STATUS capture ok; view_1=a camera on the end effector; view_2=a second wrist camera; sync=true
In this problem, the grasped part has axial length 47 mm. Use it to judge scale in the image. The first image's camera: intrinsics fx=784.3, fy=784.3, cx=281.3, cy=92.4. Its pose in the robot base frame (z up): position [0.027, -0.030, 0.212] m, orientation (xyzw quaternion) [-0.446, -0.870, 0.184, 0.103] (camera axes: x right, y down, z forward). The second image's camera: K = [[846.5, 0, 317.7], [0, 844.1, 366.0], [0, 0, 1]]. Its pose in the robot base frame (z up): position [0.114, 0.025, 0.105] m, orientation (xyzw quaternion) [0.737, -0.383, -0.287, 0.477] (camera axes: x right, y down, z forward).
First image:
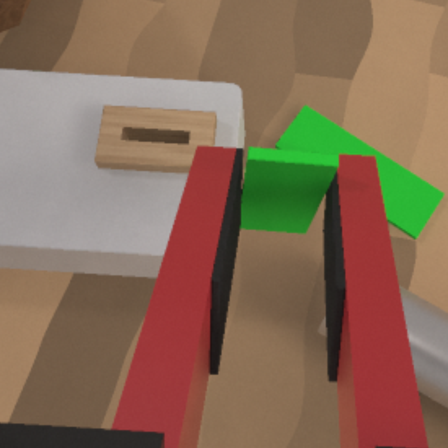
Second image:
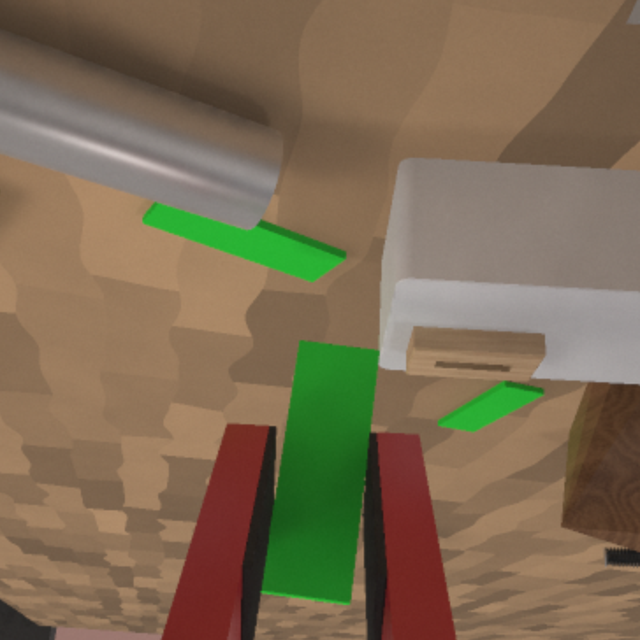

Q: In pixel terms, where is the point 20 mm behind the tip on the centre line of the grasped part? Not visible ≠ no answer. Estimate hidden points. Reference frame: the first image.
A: (279,201)
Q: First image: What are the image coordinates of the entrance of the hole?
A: (155,135)
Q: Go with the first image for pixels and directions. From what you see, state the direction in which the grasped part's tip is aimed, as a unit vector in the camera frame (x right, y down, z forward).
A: [-0.09, 0.41, 0.91]
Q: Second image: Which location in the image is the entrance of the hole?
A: (473,366)
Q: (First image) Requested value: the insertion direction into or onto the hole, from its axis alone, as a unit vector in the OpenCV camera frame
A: [-0.01, 0.41, 0.91]
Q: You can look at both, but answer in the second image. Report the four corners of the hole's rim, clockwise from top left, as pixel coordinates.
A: (436,361), (513,365), (509,371), (434,367)
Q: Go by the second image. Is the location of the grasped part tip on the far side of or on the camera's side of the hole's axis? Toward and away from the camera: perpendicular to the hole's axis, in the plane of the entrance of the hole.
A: Camera's side
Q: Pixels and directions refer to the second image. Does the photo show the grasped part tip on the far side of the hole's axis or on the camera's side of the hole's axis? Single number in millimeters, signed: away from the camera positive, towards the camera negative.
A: -25.6
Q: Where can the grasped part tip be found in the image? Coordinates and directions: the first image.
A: (271,226)
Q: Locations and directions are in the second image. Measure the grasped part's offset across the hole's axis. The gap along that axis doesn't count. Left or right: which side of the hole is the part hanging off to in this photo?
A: left
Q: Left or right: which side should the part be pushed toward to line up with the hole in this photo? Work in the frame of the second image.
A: right
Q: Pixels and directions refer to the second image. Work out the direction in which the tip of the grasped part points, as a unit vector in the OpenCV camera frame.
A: [0.13, -0.92, 0.38]
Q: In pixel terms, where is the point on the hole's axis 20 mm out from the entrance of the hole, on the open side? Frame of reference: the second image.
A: (474,454)
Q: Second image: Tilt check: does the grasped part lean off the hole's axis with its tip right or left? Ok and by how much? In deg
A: 4° right
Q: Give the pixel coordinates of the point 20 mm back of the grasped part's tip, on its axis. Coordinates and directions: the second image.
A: (325,446)
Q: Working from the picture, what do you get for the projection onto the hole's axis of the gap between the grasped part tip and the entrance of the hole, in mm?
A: 7.1
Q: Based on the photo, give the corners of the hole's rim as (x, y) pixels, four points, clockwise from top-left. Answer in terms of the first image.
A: (122,126), (190,131), (188,144), (120,140)
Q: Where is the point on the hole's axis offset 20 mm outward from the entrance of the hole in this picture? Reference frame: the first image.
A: (143,102)
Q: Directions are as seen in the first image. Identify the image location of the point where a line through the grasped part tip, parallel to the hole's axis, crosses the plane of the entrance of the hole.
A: (271,234)
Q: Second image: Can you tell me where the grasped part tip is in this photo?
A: (339,346)
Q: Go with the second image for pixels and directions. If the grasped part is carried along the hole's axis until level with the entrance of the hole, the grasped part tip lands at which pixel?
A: (341,313)
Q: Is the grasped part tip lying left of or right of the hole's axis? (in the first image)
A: Right
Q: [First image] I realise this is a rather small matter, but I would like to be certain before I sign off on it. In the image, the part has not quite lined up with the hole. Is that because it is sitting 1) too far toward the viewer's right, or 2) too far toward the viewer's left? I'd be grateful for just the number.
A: 1
